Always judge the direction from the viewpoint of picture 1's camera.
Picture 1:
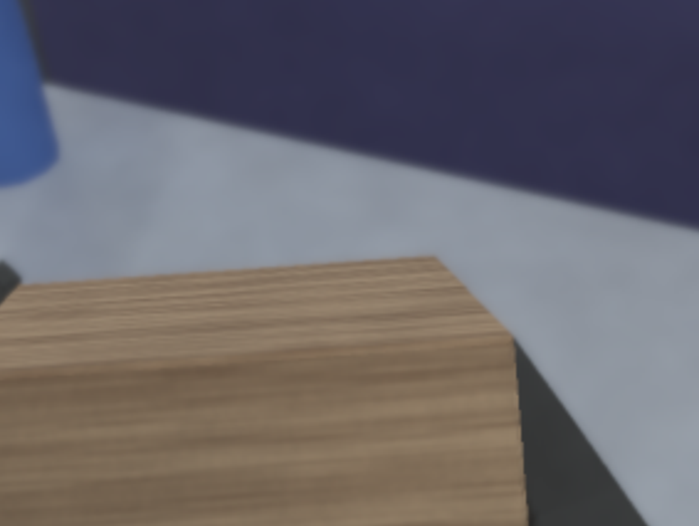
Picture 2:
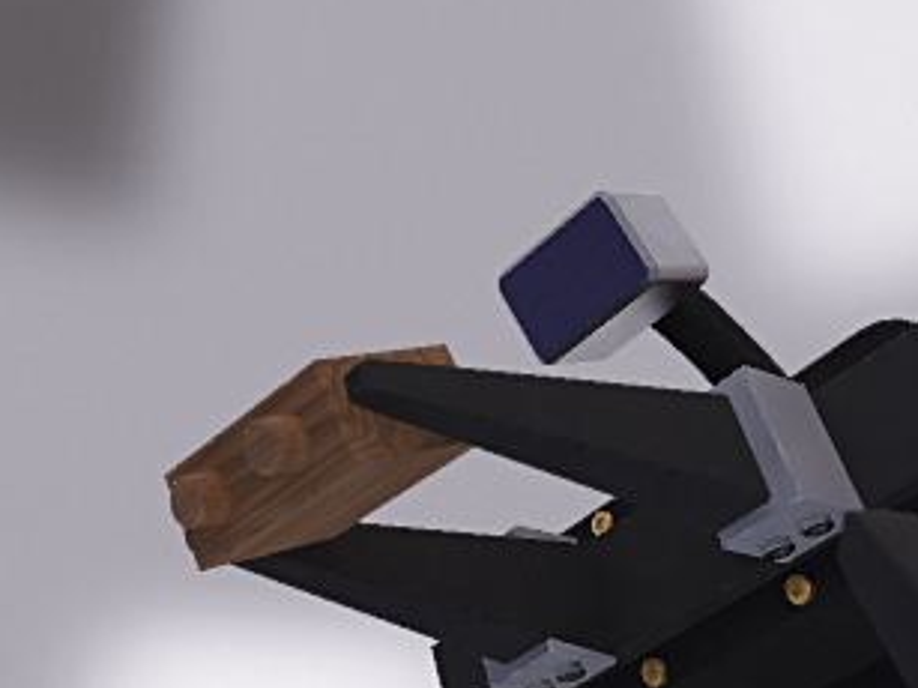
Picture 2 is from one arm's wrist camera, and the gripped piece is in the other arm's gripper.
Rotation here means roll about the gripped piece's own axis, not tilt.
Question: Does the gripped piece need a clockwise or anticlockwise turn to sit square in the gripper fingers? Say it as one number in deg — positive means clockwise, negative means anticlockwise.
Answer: +4
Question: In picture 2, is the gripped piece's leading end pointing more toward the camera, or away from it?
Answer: toward
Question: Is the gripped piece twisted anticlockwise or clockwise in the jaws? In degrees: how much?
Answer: 4 degrees anticlockwise
